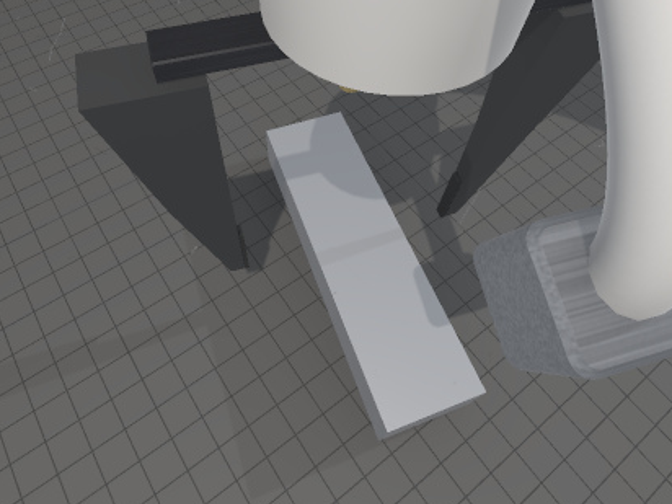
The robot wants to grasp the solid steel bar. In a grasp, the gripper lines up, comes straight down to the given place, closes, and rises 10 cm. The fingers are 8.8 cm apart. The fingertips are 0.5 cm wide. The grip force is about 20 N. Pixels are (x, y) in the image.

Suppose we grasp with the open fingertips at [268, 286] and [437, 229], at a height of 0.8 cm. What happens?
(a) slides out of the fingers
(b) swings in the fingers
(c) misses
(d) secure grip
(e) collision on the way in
d
